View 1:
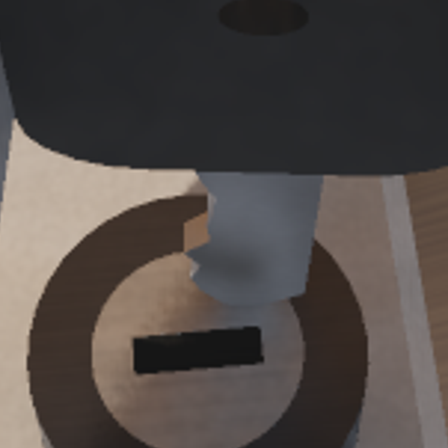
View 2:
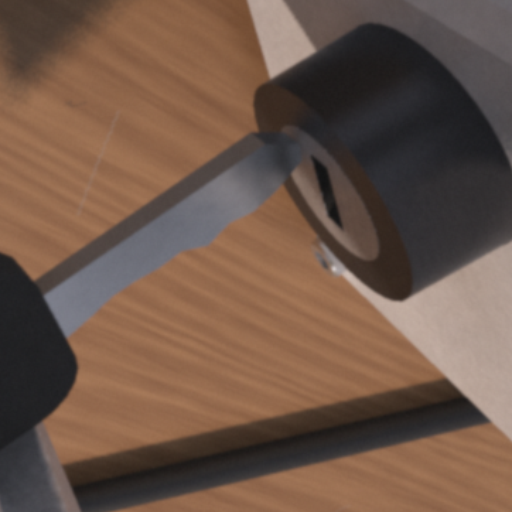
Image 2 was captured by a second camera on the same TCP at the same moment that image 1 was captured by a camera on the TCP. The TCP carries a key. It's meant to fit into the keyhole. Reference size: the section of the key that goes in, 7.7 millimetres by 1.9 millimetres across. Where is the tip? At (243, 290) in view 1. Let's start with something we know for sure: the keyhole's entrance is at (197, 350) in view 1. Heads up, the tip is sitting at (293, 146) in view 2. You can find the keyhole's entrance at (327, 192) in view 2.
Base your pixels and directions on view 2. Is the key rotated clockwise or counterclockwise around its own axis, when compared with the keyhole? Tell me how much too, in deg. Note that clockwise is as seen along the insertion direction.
7° clockwise
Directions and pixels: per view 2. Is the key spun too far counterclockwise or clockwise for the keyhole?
Clockwise
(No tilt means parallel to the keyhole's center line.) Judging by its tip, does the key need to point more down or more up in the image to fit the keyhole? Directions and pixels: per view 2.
down
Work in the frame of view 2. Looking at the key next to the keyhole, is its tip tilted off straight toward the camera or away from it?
Its tip is tilted off away from the camera.
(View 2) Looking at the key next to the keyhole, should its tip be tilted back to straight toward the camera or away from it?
Its tip should be tilted back toward the camera.
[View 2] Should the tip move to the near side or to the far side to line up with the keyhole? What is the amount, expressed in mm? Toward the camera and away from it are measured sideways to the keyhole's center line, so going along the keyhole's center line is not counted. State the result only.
0 mm
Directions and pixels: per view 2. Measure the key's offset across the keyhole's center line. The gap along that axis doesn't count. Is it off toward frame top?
Yes
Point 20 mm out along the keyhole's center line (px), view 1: (192, 218)
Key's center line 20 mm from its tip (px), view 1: (250, 183)
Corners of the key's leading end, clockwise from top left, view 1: (226, 276), (261, 277), (260, 305), (225, 304)
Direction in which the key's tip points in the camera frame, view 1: [-0.01, 0.49, 0.87]
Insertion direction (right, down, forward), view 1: [0.01, 0.57, 0.82]
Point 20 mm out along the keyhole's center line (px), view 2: (123, 311)
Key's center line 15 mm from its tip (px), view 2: (149, 244)
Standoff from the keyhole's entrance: 0 mm
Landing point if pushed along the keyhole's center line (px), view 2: (295, 144)
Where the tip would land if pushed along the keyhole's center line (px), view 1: (243, 292)
